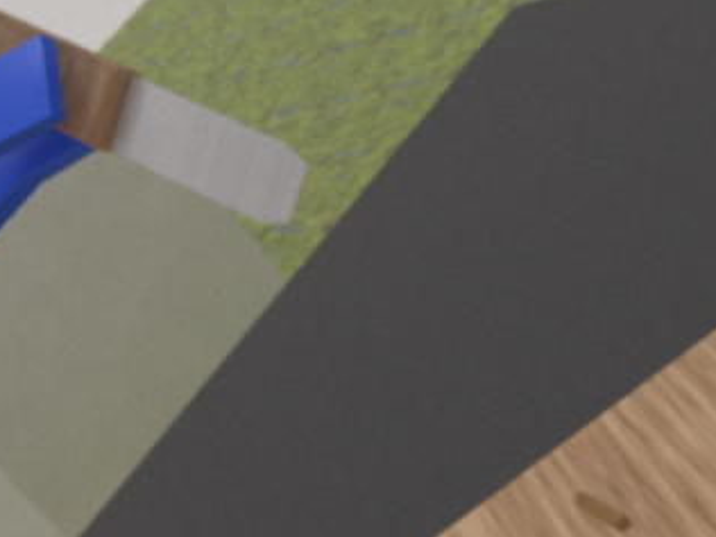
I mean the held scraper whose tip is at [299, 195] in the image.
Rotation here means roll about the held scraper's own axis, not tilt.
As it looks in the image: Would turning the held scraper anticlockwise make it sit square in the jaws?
no
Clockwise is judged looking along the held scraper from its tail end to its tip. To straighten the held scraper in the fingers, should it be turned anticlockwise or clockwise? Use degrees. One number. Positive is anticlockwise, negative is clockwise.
9
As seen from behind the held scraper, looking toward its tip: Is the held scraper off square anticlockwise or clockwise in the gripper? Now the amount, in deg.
clockwise, 9°
